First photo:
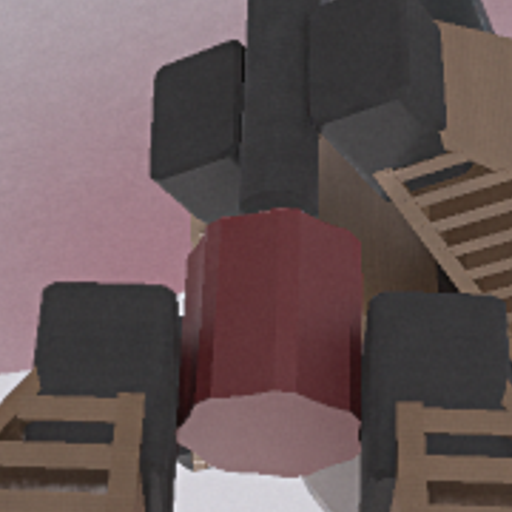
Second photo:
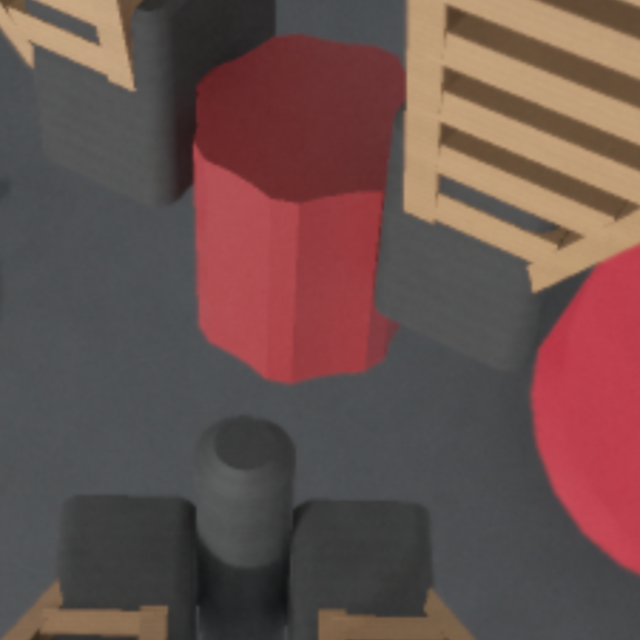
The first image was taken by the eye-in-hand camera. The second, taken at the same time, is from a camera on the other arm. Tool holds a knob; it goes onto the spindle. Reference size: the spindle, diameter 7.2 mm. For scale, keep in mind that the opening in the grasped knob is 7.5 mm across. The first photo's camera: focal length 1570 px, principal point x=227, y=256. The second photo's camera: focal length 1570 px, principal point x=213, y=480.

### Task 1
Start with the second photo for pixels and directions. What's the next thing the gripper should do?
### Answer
Move the knob 3.6 mm left and 6.3 mm to the near side. Then slide it straight on.
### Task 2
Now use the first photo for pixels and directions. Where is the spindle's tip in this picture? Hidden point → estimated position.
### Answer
x=277, y=226
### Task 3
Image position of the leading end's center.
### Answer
x=276, y=256
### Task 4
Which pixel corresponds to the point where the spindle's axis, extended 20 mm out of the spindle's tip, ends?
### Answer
x=271, y=427
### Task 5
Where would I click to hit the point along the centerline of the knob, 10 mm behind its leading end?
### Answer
x=273, y=362
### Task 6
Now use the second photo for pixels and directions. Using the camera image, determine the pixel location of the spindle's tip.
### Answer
x=245, y=444
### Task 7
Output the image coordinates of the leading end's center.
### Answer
x=303, y=301
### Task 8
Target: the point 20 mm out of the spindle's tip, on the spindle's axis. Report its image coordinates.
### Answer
x=248, y=245
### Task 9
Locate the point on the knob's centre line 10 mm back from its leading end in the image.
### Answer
x=308, y=194
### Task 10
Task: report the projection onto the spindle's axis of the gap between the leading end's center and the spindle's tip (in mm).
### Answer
8.0 mm
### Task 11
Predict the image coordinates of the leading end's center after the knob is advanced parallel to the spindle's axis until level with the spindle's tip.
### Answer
x=299, y=375
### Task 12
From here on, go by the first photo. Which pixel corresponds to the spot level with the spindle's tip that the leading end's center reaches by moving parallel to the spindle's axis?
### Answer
x=279, y=178
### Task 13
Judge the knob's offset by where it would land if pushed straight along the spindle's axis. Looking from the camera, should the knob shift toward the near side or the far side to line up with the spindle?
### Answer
Far side
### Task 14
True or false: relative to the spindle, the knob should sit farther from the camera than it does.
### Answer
True
